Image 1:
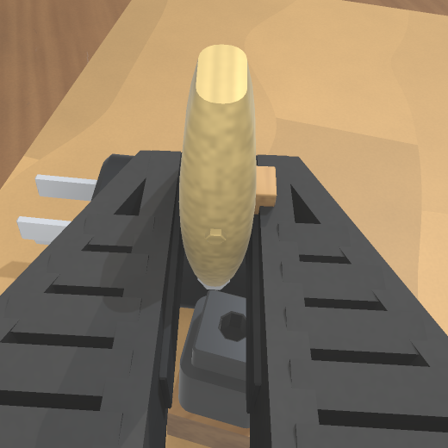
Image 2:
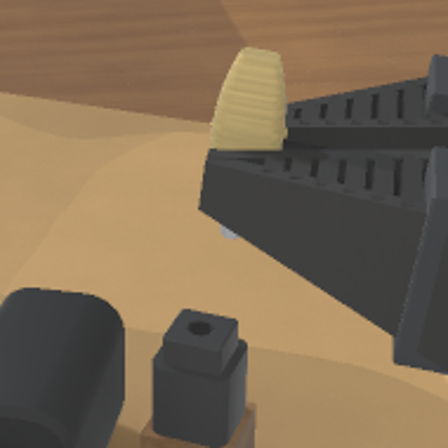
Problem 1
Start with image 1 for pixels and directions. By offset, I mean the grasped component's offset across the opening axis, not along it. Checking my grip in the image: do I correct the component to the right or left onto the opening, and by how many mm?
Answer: Right, 4.0 mm
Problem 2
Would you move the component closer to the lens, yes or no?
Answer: No
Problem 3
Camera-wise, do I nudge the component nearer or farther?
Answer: farther
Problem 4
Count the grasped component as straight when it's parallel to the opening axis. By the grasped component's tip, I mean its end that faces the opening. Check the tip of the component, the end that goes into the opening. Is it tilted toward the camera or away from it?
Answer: Away from it
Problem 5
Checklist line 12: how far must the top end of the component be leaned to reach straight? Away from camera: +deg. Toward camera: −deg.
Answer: 7°
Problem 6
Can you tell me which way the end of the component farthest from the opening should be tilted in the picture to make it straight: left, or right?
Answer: Right
